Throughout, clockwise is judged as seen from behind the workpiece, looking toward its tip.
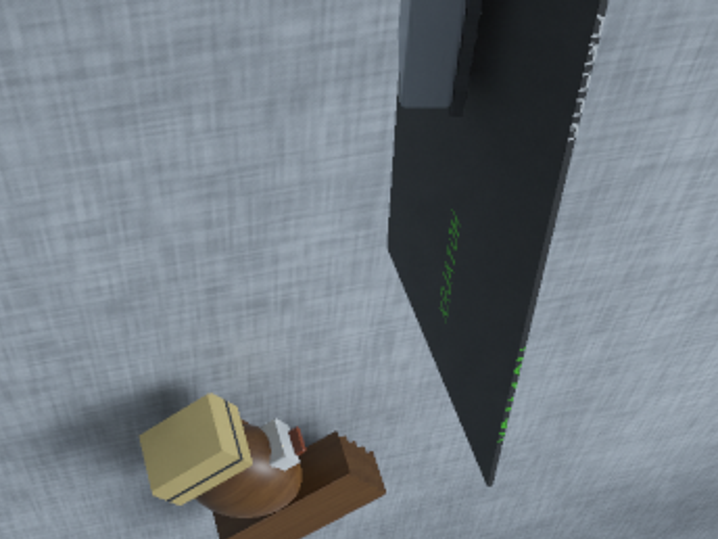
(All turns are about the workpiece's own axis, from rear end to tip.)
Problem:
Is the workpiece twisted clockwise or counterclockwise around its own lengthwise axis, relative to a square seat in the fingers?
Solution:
Counterclockwise
